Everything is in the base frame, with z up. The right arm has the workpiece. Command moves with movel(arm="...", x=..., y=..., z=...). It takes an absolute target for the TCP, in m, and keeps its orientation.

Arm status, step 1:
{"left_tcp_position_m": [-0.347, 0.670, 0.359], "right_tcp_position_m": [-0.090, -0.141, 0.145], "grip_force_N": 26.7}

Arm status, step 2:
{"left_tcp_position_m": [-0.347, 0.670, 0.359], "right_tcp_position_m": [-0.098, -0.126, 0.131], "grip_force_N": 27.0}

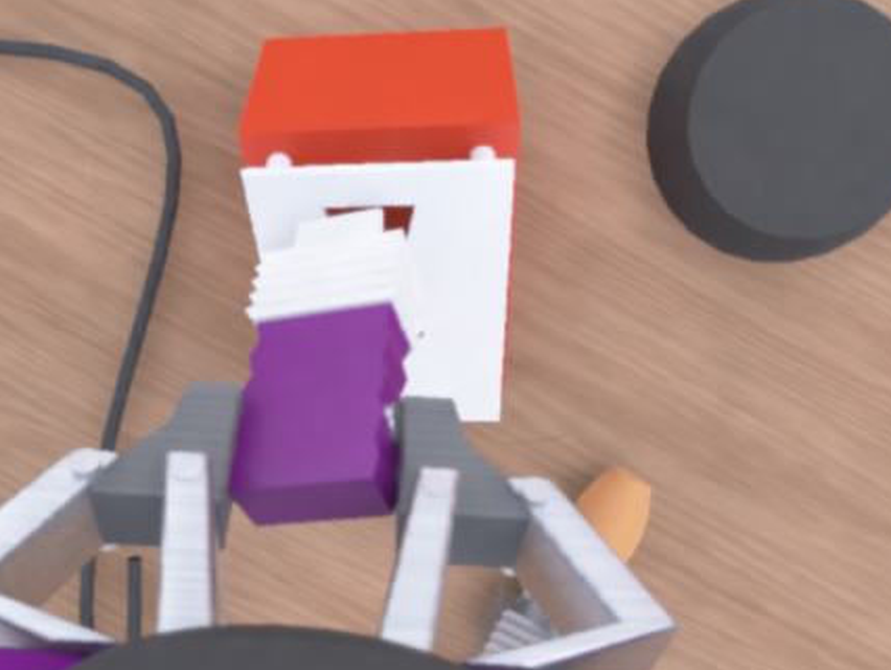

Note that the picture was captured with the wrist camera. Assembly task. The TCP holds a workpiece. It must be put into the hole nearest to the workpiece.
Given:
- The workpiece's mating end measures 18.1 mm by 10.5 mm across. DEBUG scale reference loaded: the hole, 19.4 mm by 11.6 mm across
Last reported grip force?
27.0 N
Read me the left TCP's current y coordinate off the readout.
0.670
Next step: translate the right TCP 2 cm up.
movel(arm="right", x=-0.098, y=-0.126, z=0.151)
